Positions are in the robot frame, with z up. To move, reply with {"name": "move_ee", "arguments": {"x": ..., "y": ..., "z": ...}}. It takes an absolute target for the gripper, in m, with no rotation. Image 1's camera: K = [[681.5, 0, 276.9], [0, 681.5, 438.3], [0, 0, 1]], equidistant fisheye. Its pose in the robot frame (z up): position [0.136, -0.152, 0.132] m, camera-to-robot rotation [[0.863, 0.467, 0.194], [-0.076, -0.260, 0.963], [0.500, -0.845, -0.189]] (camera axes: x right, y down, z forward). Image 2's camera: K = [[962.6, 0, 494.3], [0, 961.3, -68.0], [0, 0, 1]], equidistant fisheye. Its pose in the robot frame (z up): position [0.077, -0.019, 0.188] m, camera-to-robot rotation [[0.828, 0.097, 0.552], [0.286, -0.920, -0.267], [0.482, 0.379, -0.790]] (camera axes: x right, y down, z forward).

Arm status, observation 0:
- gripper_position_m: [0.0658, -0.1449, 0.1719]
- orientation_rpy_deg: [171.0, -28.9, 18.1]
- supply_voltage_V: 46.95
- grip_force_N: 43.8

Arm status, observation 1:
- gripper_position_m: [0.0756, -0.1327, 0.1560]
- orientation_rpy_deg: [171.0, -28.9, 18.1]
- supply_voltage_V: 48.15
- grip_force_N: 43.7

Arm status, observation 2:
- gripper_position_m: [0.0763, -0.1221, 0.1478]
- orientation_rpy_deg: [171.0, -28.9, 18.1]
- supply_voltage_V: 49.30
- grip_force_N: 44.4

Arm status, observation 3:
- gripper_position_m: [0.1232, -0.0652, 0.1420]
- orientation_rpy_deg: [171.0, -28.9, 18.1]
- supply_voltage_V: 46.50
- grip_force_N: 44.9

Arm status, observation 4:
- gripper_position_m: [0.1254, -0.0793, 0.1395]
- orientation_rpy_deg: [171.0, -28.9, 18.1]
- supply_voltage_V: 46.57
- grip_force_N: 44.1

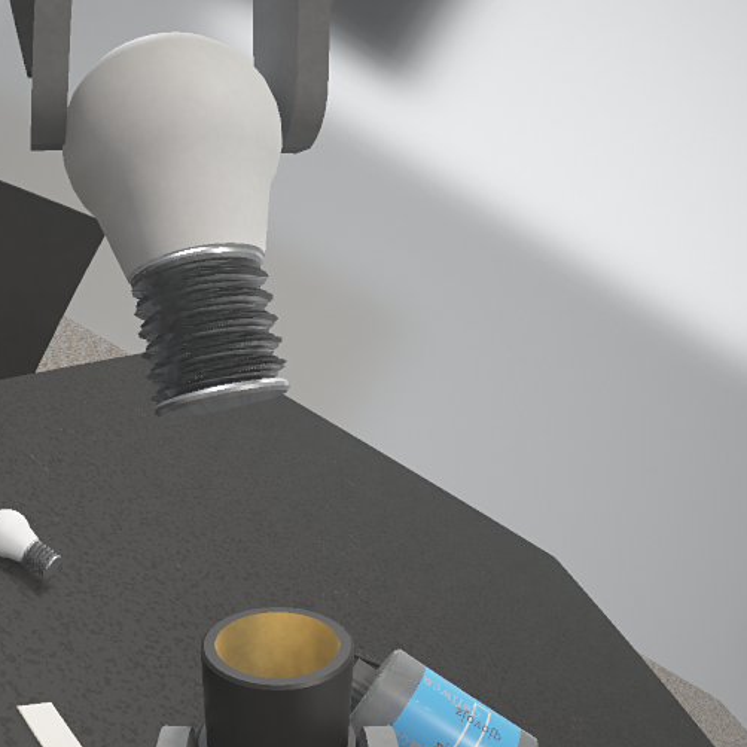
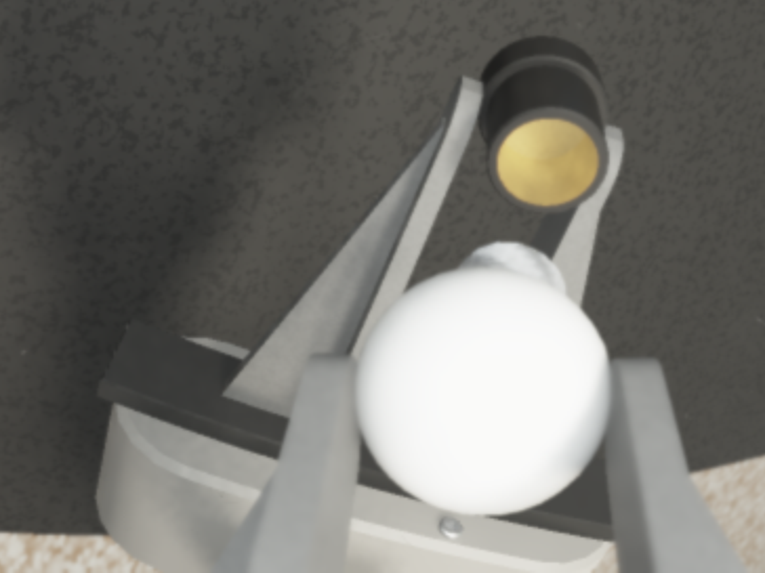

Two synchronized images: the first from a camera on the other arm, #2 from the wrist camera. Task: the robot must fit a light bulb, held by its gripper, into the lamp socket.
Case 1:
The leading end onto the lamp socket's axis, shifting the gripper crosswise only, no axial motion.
{"name": "move_ee", "arguments": {"x": 0.1302, "y": -0.0760, "z": 0.1423}}
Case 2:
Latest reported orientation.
[171.0, -28.9, 18.1]
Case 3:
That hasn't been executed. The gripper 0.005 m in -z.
{"name": "move_ee", "arguments": {"x": 0.1254, "y": -0.0793, "z": 0.1345}}
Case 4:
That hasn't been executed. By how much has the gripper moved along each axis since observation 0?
[0.0596, 0.0656, -0.0324]
